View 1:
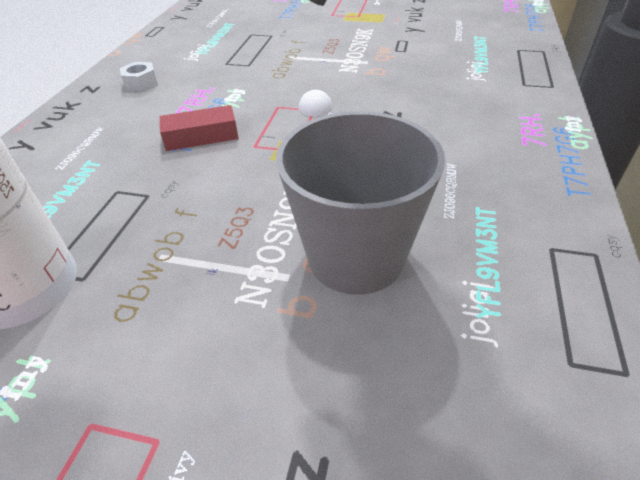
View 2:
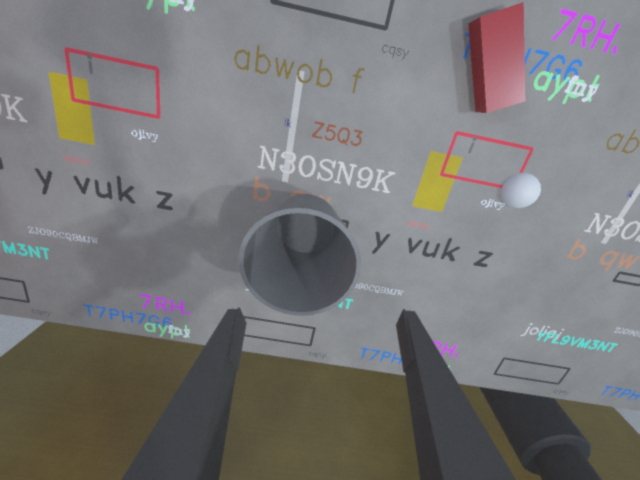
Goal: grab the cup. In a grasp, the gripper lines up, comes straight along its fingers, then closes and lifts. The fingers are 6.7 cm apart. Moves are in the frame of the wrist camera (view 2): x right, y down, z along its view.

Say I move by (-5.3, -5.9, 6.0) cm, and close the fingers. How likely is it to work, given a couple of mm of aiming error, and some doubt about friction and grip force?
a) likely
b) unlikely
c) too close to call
b

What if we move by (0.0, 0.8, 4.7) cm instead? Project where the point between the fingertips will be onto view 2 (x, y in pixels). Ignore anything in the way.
(320, 308)

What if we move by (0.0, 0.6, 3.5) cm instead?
(320, 310)

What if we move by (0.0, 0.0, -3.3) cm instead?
(321, 342)

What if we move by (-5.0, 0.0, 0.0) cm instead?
(204, 316)

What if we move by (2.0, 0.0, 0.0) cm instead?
(366, 316)

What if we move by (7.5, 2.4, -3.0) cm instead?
(548, 411)

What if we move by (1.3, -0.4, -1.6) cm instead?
(355, 315)

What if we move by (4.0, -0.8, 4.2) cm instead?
(390, 282)
